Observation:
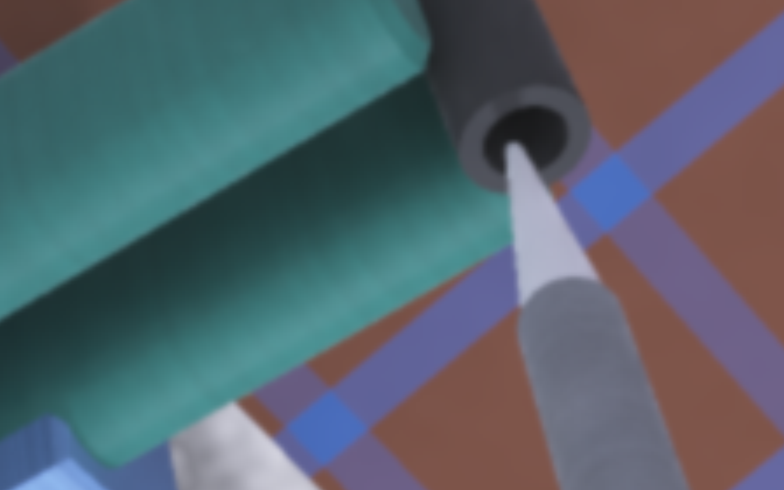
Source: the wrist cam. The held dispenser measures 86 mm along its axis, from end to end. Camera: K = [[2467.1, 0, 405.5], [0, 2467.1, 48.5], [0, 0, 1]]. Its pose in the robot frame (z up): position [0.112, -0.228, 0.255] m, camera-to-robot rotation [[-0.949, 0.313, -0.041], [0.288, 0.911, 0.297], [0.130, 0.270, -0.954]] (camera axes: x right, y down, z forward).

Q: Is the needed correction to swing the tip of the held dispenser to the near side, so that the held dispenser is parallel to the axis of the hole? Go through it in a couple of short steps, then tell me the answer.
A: If it were straight, the held dispenser would be seen about 42° from end-on
It's seen about 25° from end-on
Its rear end leans 42 - 25 = 17° to the near side, so its tip points to the far side
Final answer: yes

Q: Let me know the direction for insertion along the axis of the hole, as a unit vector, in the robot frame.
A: [0.00, -0.37, -0.93]

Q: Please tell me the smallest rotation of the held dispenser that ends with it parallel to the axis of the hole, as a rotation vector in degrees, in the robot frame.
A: [-17, -4, 1]

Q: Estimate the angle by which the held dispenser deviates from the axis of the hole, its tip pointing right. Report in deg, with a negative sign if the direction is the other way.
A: 2
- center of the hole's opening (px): x=525, y=141
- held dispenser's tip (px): x=513, y=150
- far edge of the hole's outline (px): x=538, y=171
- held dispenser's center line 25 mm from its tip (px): x=555, y=279
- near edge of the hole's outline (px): x=512, y=110

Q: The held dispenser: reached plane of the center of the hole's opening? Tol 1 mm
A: yes
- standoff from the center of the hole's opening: 0.3 mm
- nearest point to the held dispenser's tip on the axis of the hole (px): x=526, y=143
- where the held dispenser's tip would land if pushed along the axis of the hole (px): x=512, y=148
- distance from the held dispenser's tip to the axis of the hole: 1.3 mm
